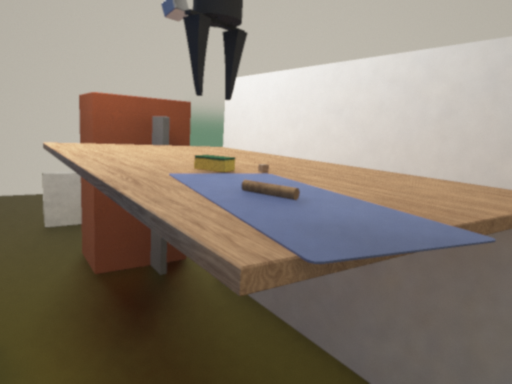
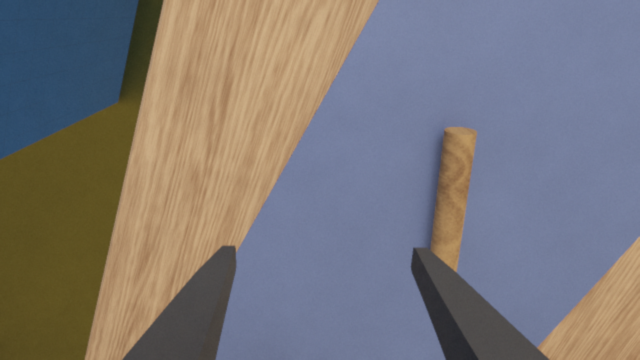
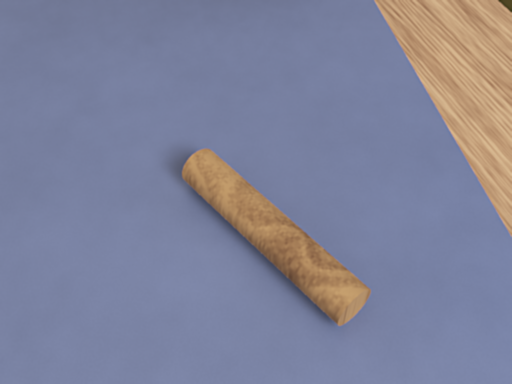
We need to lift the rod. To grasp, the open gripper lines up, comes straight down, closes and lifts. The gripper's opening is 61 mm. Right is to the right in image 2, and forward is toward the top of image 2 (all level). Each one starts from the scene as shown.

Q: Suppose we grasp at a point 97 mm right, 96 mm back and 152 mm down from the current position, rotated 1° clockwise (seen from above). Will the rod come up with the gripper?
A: Yes.

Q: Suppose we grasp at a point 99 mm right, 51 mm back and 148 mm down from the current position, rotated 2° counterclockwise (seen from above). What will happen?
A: It's held firmly, and lifts cleanly.

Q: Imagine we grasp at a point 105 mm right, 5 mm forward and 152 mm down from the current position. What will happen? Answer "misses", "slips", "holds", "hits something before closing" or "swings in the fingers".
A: holds

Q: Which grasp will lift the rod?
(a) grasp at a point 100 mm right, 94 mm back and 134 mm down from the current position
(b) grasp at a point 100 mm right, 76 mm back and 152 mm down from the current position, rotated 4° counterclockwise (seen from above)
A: (b)

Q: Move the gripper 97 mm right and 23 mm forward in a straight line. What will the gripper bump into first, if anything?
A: Nothing

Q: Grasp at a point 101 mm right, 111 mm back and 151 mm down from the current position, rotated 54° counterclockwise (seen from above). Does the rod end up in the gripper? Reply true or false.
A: false

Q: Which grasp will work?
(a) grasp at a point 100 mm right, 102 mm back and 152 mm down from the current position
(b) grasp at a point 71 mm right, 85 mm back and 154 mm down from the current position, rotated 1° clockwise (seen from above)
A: (a)

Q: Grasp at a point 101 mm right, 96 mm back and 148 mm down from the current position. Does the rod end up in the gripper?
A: Yes
